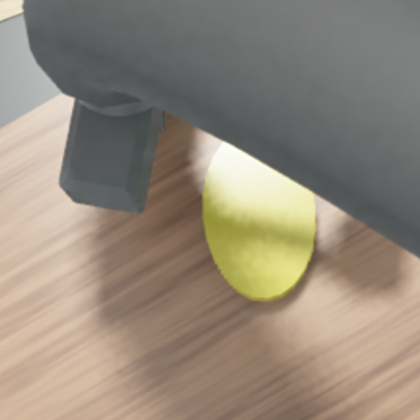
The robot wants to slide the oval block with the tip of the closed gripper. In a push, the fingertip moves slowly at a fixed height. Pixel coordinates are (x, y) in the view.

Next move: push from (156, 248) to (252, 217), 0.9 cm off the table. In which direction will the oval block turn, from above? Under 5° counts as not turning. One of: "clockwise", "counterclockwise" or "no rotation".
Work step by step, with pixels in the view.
In the view, it goes mostly right.
The center of mass is at (259, 214).
The push's line passes through the center of mass.
Pushing right, through the center of mass, slides it with almost no turn.
Answer: no rotation
